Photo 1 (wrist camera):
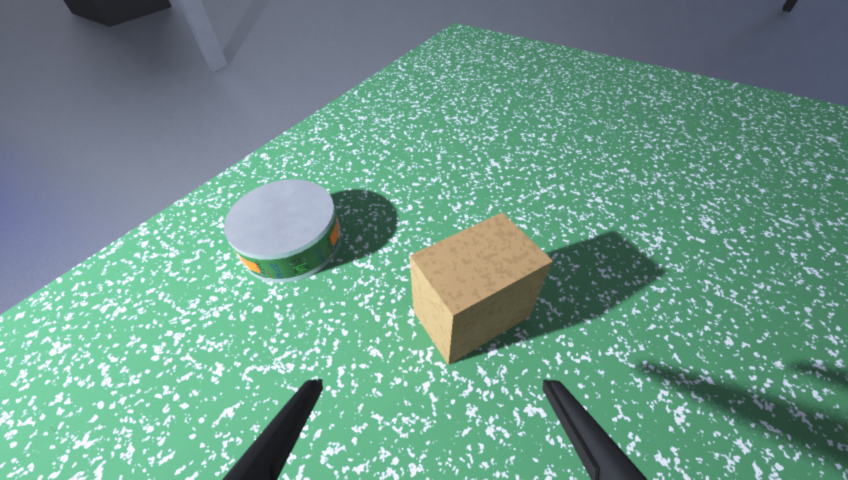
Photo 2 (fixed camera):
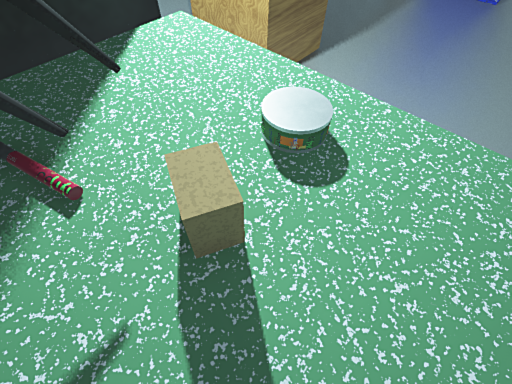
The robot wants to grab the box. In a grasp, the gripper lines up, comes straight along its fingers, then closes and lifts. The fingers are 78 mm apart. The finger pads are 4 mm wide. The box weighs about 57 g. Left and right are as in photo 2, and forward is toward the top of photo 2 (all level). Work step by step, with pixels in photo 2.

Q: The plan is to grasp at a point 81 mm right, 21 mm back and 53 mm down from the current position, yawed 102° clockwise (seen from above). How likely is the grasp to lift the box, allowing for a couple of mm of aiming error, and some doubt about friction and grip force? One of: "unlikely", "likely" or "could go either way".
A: Open fingertips: (166, 152) and (244, 177)
Their height above the table: 56 mm
Way in: clear.
The fingers overlap it by 21 mm from their tips.
They meet a corner or a slope.
That's too steep for friction to hold.
Answer: unlikely
